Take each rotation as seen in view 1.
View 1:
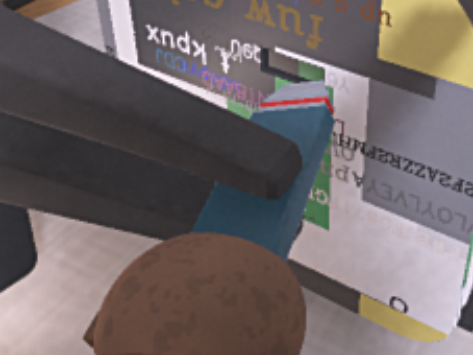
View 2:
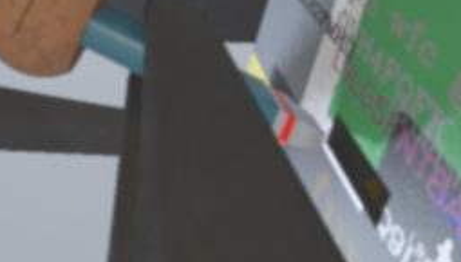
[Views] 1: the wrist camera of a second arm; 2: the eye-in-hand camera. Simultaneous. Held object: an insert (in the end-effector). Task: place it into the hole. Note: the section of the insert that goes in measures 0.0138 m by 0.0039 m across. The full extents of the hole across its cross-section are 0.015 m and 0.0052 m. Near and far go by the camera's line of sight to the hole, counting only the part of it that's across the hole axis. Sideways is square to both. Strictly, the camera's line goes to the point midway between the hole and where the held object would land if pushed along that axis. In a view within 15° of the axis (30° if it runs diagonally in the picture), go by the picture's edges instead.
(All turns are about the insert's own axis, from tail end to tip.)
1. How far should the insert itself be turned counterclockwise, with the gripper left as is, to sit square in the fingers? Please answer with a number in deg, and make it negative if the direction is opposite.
-18

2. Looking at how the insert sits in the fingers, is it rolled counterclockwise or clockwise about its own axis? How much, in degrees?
counterclockwise, 18°
